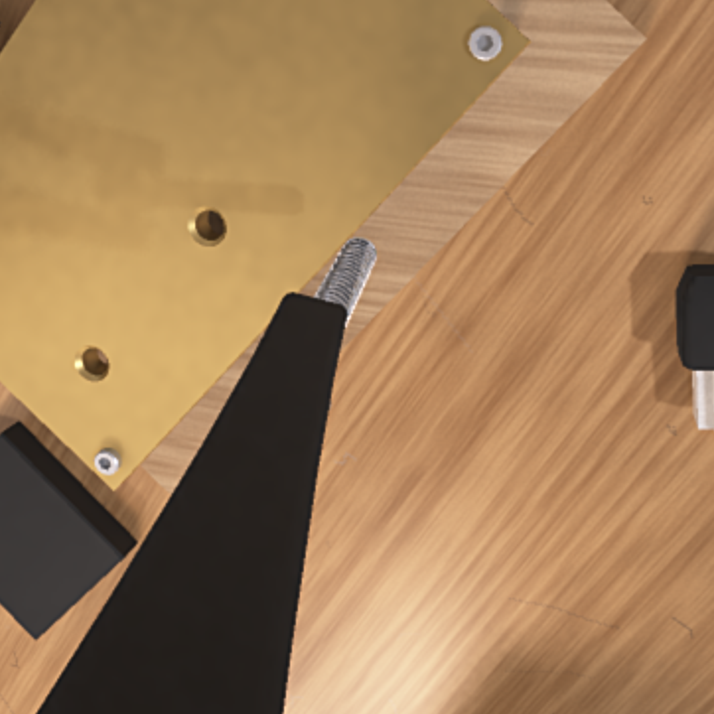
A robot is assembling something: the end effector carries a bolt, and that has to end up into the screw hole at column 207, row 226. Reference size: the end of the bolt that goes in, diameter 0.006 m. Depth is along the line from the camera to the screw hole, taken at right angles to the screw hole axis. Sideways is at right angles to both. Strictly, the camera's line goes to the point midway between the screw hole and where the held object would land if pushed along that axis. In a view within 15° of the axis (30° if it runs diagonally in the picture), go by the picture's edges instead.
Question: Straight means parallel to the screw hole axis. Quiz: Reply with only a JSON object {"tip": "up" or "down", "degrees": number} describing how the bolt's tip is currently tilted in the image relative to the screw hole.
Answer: {"tip": "up", "degrees": 10}
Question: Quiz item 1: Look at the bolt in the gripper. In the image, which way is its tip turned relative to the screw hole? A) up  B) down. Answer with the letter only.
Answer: A
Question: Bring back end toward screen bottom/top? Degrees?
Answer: Toward screen top, 10°
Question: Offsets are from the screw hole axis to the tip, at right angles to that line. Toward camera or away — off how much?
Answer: 34.0 mm toward the camera.
